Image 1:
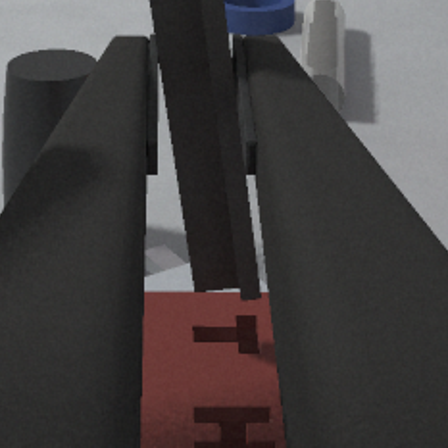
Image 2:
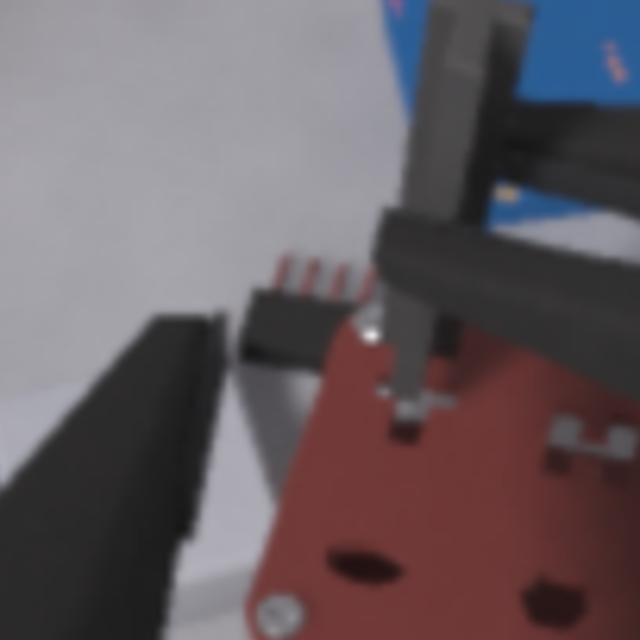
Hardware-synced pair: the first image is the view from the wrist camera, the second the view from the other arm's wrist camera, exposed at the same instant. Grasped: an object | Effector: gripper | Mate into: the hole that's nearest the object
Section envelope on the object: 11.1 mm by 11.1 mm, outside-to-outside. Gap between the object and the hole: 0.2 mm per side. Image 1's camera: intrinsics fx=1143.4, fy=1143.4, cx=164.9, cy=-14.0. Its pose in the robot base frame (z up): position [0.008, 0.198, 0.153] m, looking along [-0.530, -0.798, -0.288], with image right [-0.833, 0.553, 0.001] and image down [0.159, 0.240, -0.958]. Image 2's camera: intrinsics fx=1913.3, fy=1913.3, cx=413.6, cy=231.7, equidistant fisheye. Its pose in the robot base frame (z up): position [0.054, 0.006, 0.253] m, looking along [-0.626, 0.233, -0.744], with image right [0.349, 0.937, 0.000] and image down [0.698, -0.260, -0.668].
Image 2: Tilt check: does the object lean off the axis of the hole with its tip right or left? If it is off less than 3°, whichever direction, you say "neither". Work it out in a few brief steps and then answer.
Tip at [411, 368]
50 mm back along its center line: [451, 157]
If it were straight, that would be at [411, 102]
The difference has a component of 39.3 px right
At about 8.73 px/mm, that's 39.3 / 8.73 = 4.5 mm
Its tail end leans asin(4.5 / 50) = 5° that way, so its tip points left
Final answer: left
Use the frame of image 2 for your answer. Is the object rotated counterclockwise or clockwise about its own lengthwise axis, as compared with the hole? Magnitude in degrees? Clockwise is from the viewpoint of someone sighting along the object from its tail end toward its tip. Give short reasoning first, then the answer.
Across its tip, its midline runs from [376, 359] to [446, 377]
Matched to the hole, that would run from [377, 358] to [446, 377]
So it's rolled about 0°
Final answer: 0°
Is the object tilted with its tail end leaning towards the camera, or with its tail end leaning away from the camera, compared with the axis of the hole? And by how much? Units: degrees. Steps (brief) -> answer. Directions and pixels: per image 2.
If it were straight, the object would be seen about 38° from end-on
It's seen about 29° from end-on
Its tail end leans 38 - 29 = 9° towards the camera, so its tip points away from the camera
Final answer: towards, 9°
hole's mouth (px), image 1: [226, 334]
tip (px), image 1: [226, 283]
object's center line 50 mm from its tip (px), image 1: [189, 20]
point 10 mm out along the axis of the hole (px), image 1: [227, 282]
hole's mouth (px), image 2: [411, 411]
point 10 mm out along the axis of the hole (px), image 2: [410, 367]
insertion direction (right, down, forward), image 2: [0.00, 0.67, 0.74]
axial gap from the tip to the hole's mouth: 9.9 mm
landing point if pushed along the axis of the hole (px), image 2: [411, 411]
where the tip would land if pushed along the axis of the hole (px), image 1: [225, 334]
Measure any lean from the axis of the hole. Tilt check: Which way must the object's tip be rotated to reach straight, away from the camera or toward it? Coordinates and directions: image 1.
The tip must be rotated 8° toward the camera.
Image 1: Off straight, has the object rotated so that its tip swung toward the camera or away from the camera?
Away from the camera
